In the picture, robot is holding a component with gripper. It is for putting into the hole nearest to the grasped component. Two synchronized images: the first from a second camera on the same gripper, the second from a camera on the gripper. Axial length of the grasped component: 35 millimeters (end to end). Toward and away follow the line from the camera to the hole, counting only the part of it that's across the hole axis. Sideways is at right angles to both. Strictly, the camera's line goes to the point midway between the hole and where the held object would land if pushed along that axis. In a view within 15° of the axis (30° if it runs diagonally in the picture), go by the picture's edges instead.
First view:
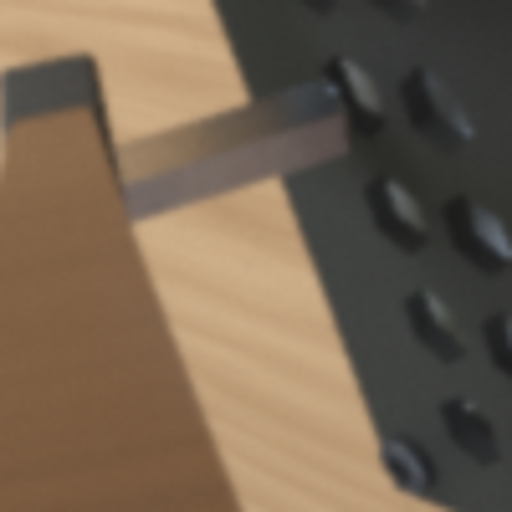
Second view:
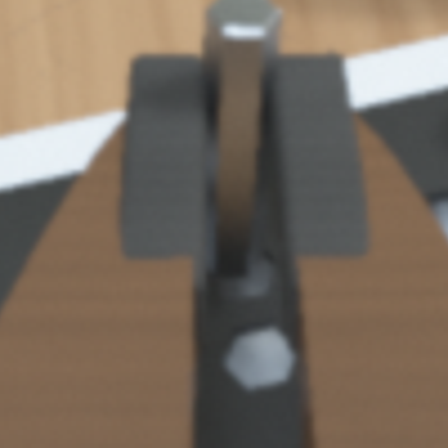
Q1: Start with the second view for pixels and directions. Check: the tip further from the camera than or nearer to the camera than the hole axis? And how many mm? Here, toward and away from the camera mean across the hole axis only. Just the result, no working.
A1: 0.6 mm further
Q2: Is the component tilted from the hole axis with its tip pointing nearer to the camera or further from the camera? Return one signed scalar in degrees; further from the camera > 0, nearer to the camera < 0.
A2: -13
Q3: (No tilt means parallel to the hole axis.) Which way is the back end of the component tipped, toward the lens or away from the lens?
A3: Away from the lens
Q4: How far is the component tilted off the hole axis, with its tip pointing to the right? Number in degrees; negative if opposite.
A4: -9
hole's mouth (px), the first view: (353, 98)
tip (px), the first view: (333, 116)
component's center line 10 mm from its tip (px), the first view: (221, 153)
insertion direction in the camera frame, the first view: [0.82, -0.43, 0.38]
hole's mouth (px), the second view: (240, 268)
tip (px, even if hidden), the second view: (230, 256)
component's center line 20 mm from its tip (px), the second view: (237, 125)
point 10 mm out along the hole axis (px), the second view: (232, 227)
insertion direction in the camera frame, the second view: [0.14, 0.52, 0.84]
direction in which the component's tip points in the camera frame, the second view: [0.01, 0.72, 0.69]
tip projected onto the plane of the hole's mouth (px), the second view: (232, 264)
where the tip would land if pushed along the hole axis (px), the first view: (350, 105)
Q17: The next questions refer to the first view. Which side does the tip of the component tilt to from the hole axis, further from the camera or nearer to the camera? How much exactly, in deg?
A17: 8 deg nearer
